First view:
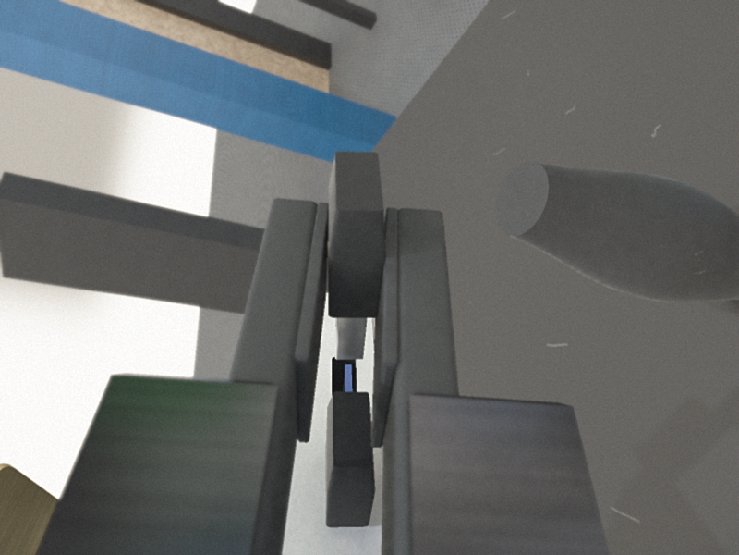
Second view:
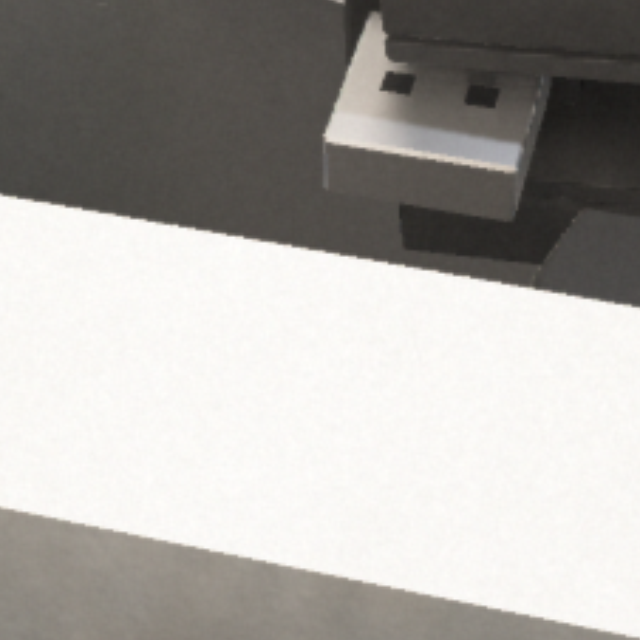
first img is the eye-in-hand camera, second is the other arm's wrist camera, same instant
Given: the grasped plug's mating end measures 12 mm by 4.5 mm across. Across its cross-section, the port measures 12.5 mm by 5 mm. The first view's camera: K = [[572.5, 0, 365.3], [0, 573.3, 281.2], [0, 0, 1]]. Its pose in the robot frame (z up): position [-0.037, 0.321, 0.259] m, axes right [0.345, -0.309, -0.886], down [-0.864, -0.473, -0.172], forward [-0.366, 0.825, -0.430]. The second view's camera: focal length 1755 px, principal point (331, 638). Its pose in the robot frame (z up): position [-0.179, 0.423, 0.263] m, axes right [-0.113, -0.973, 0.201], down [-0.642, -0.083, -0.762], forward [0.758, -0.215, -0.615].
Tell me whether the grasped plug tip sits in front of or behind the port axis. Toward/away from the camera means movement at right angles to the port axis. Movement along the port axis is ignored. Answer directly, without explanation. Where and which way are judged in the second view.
in front

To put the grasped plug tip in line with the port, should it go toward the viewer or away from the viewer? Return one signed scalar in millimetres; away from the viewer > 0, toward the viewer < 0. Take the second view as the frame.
+1

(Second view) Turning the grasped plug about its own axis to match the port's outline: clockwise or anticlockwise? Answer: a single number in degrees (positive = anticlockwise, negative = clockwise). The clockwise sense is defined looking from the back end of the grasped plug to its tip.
0.0
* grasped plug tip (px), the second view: (418, 182)
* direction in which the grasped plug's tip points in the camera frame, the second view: [-0.25, 0.83, -0.50]
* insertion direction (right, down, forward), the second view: [-0.25, 0.82, -0.51]
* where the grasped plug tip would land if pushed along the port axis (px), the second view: (328, 454)
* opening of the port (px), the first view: (344, 382)
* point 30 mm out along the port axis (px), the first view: (352, 276)
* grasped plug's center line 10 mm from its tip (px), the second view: (453, 72)

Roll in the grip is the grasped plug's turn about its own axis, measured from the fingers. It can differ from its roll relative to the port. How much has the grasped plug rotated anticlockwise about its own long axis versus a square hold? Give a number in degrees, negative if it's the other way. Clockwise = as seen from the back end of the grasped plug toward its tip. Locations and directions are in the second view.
+4.7

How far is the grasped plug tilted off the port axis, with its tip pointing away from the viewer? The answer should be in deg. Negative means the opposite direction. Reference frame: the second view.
+0.4

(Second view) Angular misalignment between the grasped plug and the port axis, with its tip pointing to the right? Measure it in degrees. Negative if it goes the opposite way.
+0.1
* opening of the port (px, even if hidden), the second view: (254, 443)
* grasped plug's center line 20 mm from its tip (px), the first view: (354, 241)
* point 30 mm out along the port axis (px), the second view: (384, 80)
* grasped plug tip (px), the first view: (348, 331)
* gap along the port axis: 21 mm

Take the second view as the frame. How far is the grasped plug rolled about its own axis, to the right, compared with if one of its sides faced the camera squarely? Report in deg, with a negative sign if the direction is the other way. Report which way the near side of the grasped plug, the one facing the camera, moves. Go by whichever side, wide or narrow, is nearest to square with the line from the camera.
-12.4
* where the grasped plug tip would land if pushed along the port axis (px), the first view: (343, 400)

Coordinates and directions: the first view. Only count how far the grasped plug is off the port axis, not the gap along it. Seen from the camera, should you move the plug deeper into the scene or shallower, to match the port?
Deeper
